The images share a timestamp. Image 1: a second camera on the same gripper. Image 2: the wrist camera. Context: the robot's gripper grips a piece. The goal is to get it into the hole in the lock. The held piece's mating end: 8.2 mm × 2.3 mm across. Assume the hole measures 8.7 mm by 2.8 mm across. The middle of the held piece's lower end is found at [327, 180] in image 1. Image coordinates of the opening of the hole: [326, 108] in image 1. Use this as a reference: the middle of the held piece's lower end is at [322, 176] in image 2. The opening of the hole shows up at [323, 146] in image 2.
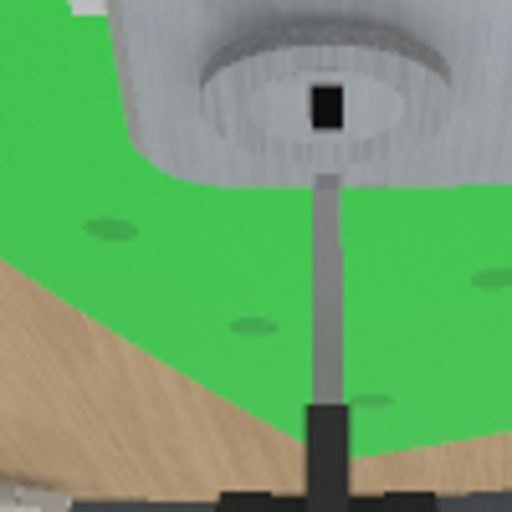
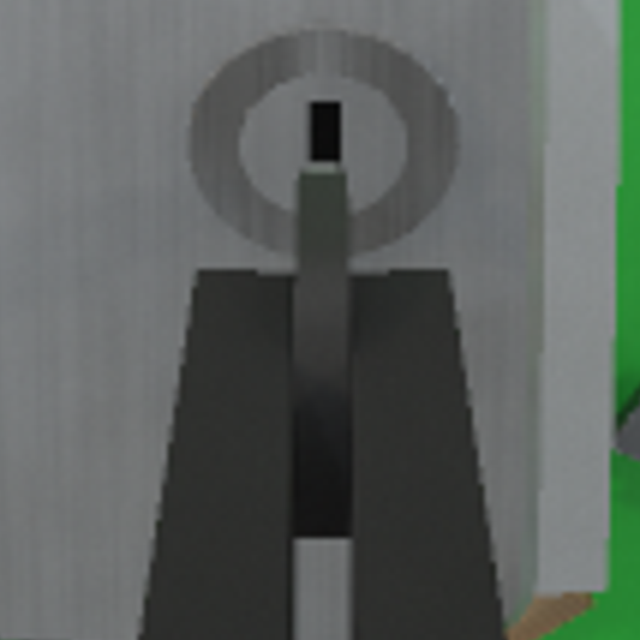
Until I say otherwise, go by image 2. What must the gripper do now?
It's lined up and straight, so slide it straight in.
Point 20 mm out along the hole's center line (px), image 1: [326, 301]
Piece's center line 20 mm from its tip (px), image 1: [327, 381]
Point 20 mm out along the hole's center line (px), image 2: [323, 227]
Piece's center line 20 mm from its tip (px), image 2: [322, 264]
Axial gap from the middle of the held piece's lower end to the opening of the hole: 7.8 mm
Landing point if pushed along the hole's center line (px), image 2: [322, 146]
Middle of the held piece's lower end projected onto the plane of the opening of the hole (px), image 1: [327, 108]
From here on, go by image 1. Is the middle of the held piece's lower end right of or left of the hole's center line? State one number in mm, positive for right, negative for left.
0.1
